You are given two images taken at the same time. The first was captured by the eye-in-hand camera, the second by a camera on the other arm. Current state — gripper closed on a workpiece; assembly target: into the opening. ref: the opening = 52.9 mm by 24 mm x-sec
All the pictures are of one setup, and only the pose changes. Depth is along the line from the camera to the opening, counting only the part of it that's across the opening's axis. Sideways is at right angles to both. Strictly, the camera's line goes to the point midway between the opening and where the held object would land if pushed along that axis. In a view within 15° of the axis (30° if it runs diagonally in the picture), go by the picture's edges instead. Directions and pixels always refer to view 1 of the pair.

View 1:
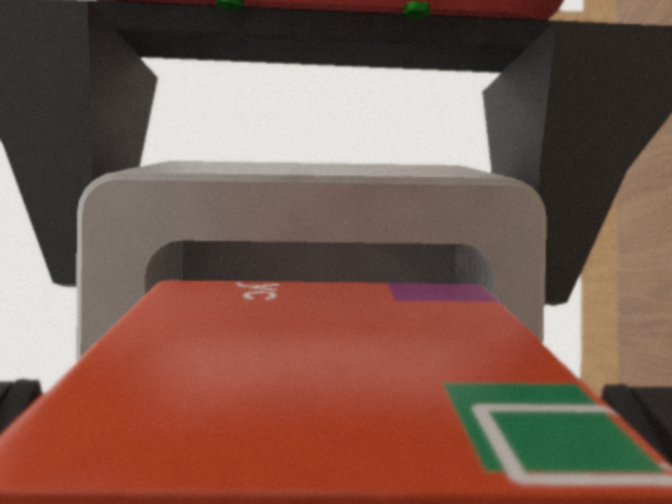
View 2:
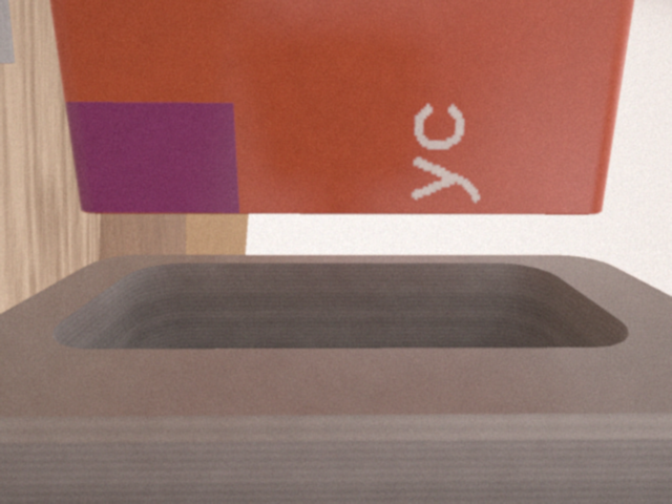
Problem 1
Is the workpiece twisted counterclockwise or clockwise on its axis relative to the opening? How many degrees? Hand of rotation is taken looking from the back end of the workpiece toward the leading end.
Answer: 0.0°

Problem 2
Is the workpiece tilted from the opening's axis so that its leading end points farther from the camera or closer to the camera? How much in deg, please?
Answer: 0.0°

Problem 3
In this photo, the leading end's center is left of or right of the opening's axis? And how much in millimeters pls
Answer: 0.0 mm

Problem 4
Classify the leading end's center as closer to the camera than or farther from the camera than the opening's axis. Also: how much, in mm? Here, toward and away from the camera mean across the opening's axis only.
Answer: 0.0 mm

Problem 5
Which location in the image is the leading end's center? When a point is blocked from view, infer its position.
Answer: (320, 344)

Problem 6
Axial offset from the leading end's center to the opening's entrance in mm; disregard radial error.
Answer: 10.6 mm

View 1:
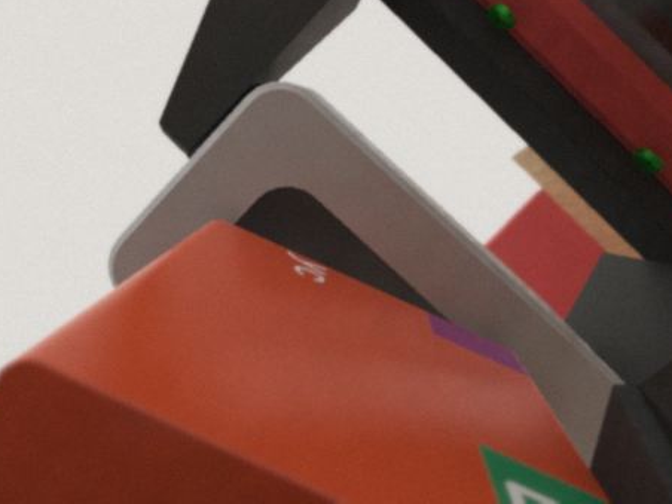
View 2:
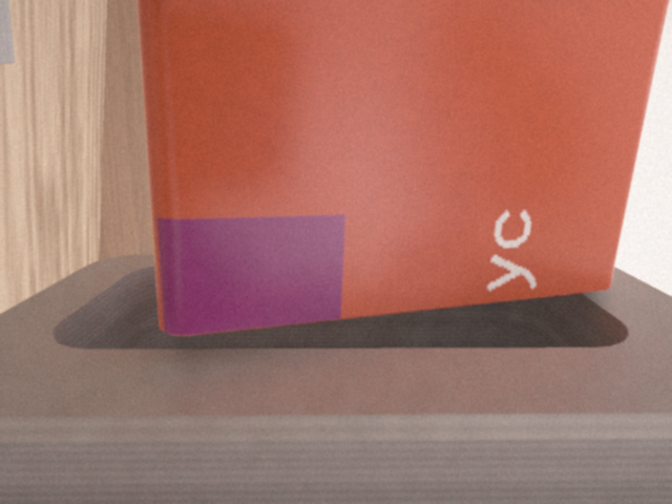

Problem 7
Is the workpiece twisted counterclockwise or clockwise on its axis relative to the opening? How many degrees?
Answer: 19.0° counterclockwise

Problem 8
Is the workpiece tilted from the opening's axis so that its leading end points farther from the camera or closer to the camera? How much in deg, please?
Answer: 1.6° farther

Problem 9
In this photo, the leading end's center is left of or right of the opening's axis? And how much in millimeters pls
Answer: 3.5 mm left

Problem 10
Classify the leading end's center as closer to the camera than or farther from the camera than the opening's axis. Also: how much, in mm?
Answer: 3.9 mm closer

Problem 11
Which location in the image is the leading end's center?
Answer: (340, 340)

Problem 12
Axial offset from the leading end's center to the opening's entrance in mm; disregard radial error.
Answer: 1.9 mm

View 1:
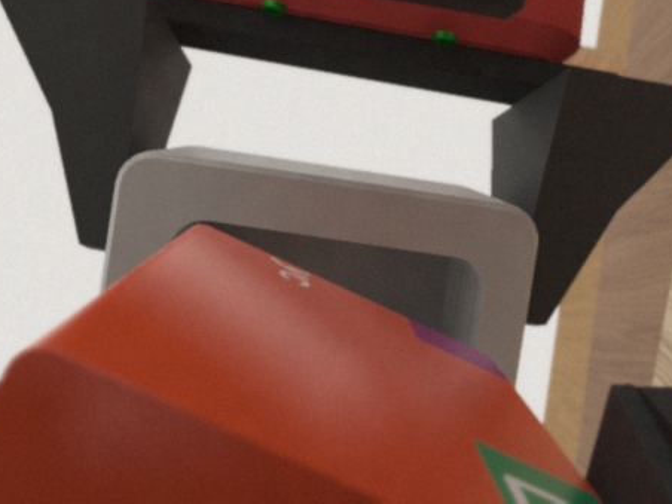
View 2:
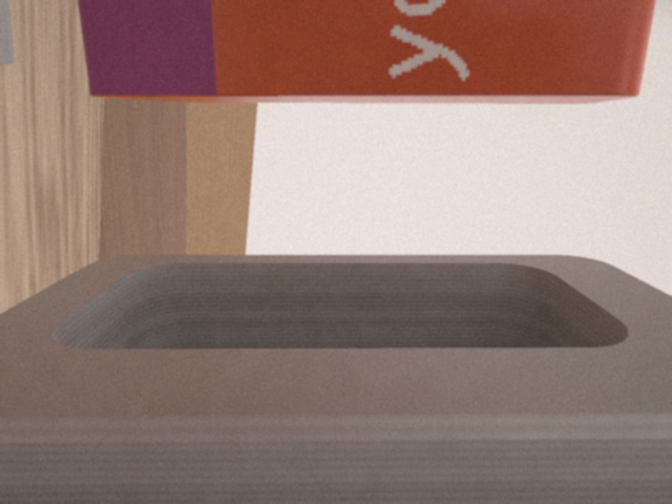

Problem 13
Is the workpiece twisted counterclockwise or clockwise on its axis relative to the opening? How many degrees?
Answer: 16.4° clockwise

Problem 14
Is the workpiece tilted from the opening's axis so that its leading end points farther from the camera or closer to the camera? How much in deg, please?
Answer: 0.7° farther

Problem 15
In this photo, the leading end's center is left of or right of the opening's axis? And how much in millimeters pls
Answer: 0.1 mm left

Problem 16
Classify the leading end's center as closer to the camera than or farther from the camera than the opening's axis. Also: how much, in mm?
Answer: 0.7 mm closer

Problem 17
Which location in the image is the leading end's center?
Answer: (321, 347)

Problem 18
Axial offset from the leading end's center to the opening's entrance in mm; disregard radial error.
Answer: 20.2 mm

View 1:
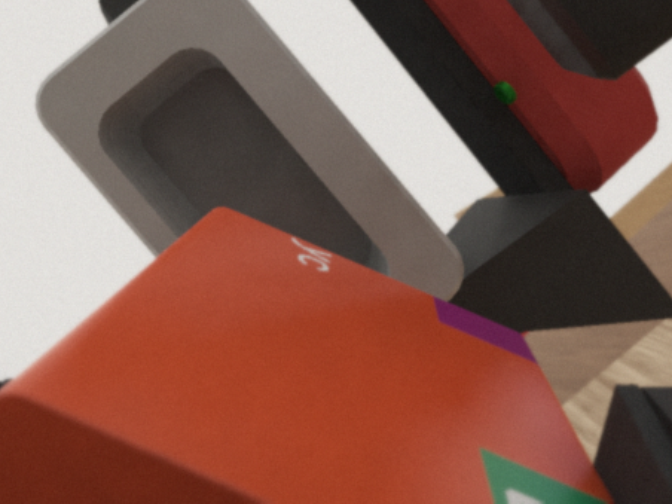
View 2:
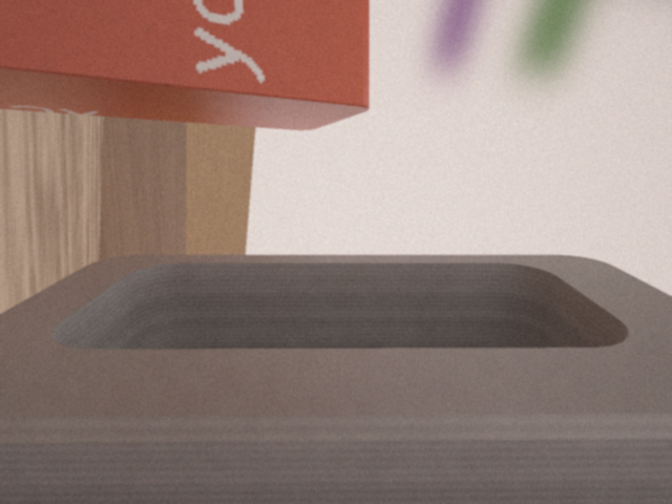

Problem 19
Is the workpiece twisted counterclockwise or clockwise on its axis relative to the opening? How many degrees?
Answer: 27.2° counterclockwise

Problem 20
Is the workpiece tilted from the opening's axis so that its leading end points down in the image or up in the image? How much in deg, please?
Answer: 6.4° up

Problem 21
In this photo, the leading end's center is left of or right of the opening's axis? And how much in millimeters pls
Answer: 15.2 mm right

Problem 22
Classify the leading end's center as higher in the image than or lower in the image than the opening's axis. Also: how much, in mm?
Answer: 14.5 mm lower

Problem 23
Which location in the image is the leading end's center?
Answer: (346, 325)

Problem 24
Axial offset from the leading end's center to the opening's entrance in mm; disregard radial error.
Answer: 19.8 mm

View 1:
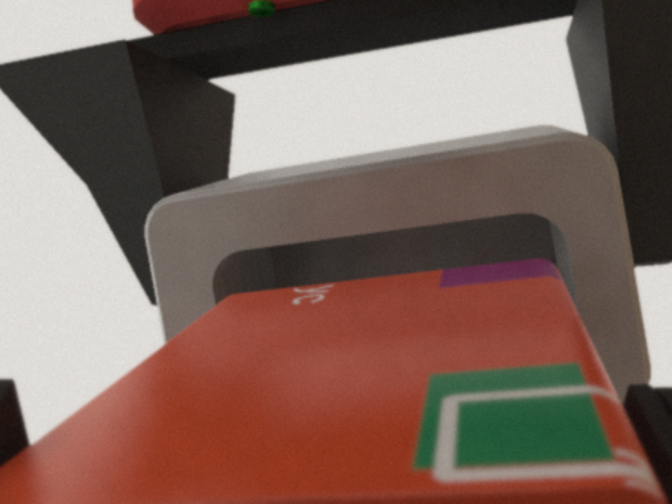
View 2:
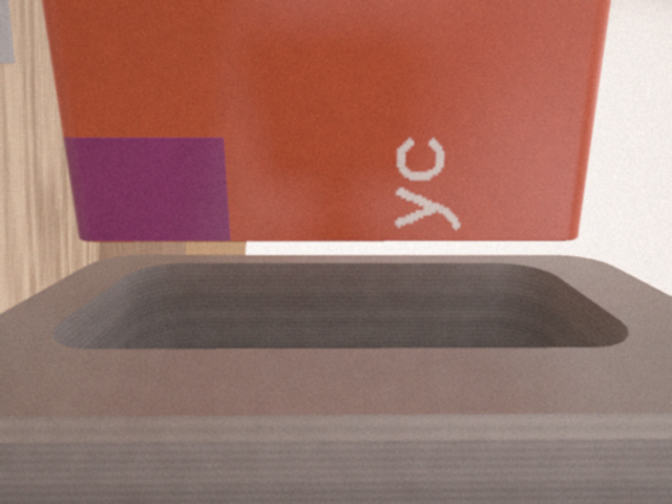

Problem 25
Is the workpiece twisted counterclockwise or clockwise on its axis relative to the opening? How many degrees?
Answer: 0.0°

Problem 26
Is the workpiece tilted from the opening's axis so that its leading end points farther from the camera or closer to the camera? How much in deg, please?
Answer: 0.2° farther

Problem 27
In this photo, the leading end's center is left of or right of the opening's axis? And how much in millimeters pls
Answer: 1.6 mm right

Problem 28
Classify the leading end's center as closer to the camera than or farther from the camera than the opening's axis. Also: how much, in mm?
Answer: 0.3 mm farther

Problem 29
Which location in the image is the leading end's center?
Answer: (388, 339)

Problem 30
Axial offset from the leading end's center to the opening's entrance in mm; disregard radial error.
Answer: 7.9 mm

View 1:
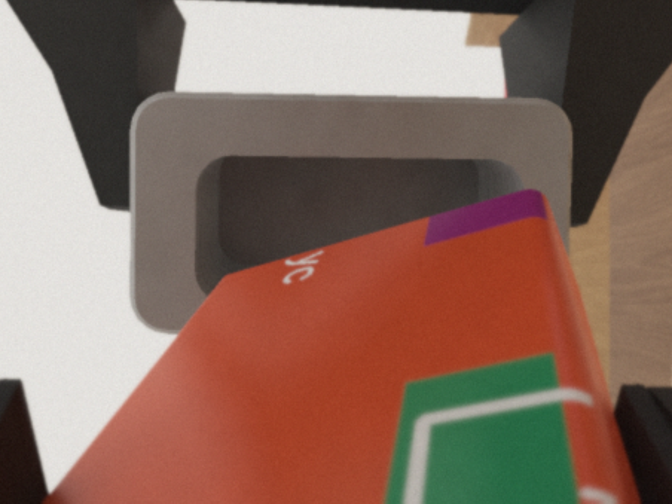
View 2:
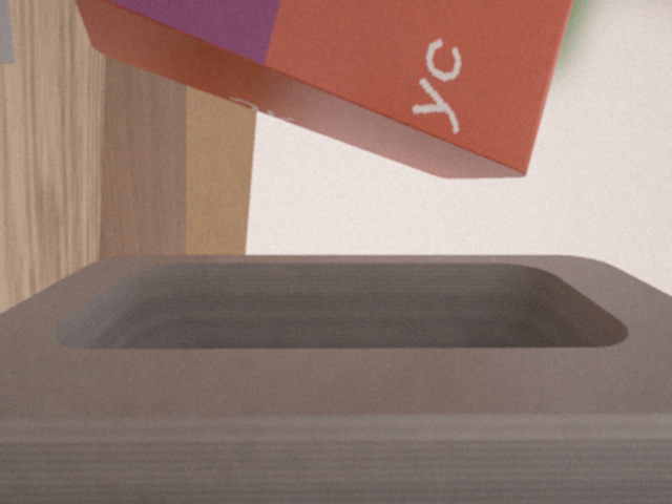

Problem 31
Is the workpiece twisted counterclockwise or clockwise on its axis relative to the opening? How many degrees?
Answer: 22.0° counterclockwise

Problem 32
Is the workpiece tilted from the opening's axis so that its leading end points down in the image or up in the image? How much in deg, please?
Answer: 13.3° up

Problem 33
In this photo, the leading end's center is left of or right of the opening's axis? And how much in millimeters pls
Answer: 2.1 mm right

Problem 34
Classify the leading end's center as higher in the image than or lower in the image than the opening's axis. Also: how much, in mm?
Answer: 4.5 mm lower

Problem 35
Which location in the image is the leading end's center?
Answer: (388, 291)

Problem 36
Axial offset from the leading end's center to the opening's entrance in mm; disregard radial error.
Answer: 18.6 mm
